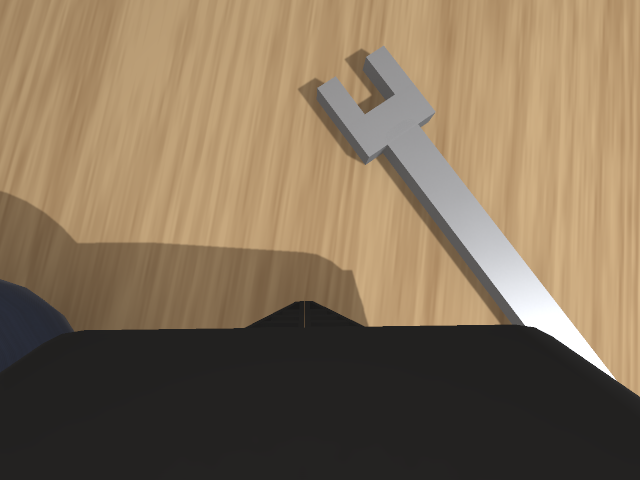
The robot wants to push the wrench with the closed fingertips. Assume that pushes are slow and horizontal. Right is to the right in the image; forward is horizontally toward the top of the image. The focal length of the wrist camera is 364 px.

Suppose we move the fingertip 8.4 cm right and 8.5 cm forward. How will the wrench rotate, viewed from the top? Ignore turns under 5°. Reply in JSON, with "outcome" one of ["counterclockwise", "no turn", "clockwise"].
{"outcome": "clockwise"}

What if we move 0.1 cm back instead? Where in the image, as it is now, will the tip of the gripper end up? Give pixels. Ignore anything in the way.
(304, 315)

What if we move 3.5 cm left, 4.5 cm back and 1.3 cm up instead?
(198, 452)

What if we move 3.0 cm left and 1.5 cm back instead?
(226, 352)

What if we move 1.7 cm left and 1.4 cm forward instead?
(262, 277)

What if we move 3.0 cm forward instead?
(305, 237)
